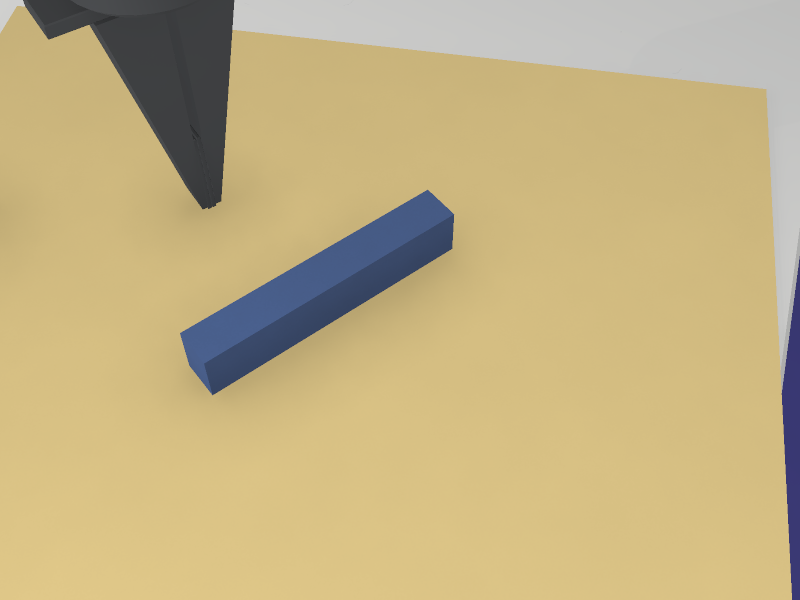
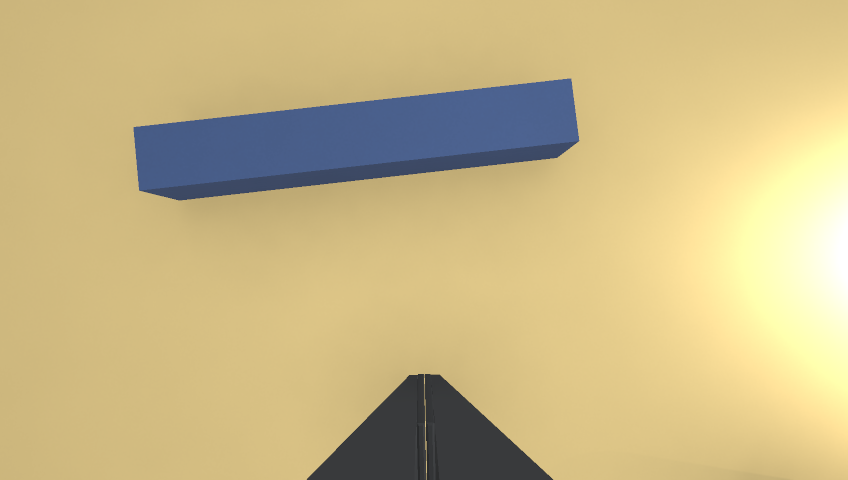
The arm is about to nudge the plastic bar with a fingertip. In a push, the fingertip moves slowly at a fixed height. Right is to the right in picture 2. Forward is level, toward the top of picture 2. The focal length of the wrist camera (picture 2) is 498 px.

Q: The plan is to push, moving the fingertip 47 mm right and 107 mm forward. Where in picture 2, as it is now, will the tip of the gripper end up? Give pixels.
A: (569, 62)

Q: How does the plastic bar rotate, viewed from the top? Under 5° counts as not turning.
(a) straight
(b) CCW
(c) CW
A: b

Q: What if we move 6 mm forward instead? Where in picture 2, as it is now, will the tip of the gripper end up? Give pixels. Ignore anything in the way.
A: (424, 379)

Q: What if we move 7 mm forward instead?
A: (424, 377)

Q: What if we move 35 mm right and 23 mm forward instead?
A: (537, 326)
